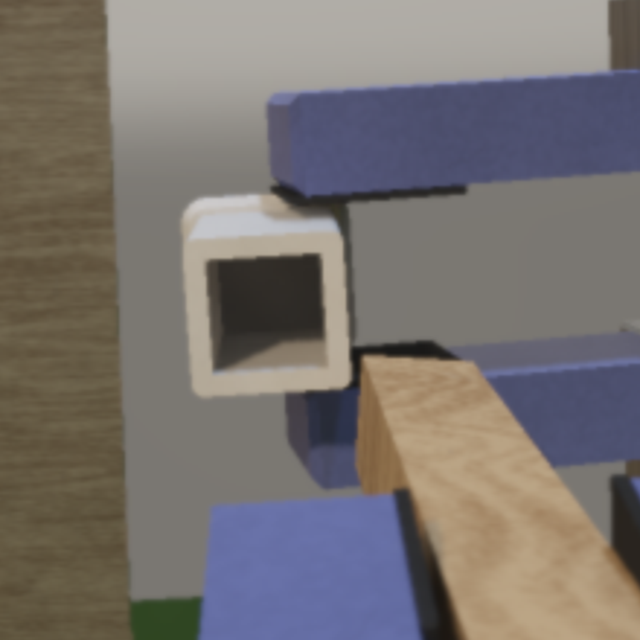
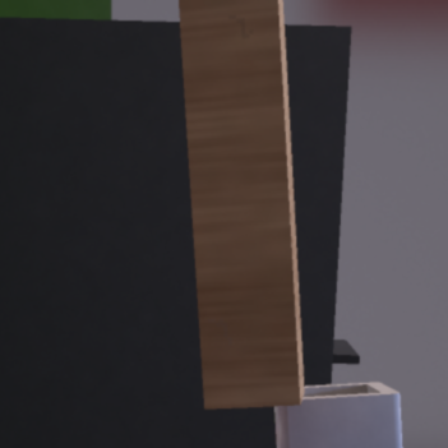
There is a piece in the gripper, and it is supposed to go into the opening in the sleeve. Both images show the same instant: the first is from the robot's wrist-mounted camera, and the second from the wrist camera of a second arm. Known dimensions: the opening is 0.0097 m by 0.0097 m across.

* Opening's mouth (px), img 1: (267, 314)
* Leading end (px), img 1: (413, 413)
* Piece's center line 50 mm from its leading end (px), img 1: (498, 597)
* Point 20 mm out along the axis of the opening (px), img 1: (264, 354)
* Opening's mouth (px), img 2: (332, 390)
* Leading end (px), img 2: (257, 400)
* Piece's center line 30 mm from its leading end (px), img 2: (239, 96)
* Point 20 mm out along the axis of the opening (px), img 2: (322, 217)
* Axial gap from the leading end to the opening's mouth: 0.8 mm
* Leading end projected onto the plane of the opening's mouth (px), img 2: (257, 407)
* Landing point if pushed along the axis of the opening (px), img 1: (413, 411)

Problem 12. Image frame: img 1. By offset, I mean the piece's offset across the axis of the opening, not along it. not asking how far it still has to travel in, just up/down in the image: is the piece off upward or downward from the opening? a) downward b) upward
a

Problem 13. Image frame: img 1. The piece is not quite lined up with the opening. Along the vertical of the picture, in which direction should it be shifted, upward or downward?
Upward

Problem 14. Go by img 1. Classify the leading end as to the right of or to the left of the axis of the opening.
Right

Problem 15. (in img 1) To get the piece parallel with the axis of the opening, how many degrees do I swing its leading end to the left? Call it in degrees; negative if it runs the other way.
-1

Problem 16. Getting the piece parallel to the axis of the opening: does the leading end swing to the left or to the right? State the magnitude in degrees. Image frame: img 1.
Right, 1°

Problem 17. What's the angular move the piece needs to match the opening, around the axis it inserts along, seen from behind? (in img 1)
7 degrees counterclockwise

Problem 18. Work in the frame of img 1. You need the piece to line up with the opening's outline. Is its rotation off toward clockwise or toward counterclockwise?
It's off toward clockwise.

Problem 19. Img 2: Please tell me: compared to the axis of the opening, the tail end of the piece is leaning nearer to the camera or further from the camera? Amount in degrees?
Nearer, 1°
